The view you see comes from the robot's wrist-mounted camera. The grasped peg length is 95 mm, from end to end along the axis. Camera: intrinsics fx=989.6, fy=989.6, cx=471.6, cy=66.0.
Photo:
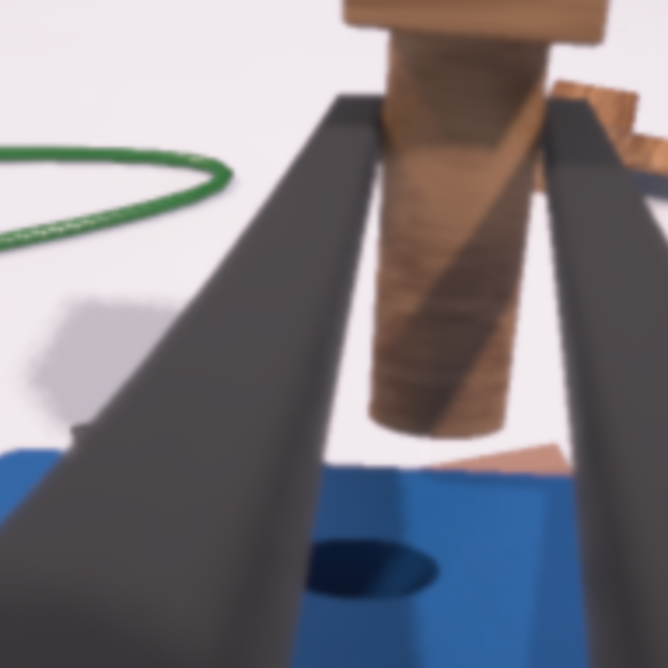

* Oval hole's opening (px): [359, 568]
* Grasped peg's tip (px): [436, 418]
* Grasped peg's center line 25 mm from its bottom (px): [449, 277]
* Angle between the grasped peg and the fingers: 90 degrees
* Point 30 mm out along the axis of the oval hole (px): [367, 389]
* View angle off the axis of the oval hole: 40 degrees
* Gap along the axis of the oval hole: 8.0 mm
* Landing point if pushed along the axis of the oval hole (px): [433, 459]
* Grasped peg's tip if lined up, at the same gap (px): [361, 524]

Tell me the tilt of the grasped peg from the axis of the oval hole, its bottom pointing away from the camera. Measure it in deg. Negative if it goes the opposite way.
0

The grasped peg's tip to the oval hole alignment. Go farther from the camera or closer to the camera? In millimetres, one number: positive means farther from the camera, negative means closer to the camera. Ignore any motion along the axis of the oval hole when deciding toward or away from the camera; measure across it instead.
-19.6

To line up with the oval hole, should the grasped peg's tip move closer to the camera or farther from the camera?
Closer

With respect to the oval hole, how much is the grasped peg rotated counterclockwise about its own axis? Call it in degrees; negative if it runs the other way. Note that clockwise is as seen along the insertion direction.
-1
